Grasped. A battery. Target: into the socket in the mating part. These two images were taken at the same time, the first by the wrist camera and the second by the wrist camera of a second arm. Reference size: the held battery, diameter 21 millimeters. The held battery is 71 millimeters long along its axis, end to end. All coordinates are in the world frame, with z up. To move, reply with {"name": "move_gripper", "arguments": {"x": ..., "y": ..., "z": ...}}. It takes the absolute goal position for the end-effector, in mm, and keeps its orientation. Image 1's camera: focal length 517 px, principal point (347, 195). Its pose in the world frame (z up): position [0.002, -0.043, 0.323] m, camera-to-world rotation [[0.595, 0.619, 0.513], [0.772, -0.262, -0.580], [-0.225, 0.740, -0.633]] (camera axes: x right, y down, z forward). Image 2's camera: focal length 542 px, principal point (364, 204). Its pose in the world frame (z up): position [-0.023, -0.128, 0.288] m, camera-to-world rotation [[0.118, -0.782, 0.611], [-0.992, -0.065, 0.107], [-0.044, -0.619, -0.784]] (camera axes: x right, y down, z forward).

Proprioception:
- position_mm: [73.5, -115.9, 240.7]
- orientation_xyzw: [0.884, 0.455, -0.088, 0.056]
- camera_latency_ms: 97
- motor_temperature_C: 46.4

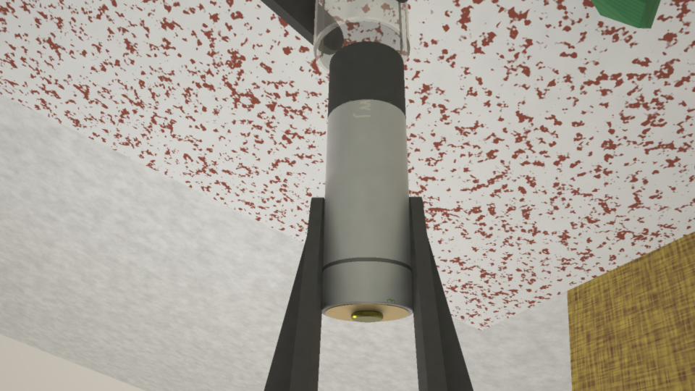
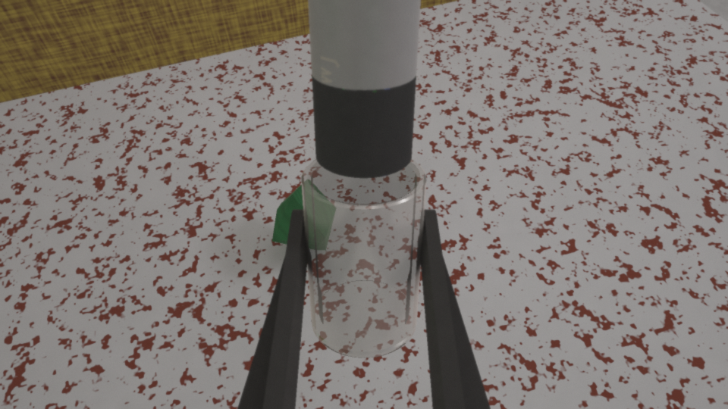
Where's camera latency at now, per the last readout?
97 ms
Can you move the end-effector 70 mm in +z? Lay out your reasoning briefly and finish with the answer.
Now at [73.5, -115.9, 240.7]
Move by [0.0, 0.0, 70.0]
x: 73.5 + 0.0 = 73.5
y: -115.9 + 0.0 = -115.9
z: 240.7 + 70.0 = 310.7
So: {"name": "move_gripper", "arguments": {"x": 73.5, "y": -115.9, "z": 310.7}}
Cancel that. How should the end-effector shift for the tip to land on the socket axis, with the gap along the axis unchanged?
{"name": "move_gripper", "arguments": {"x": 71.7, "y": -116.2, "z": 241.4}}
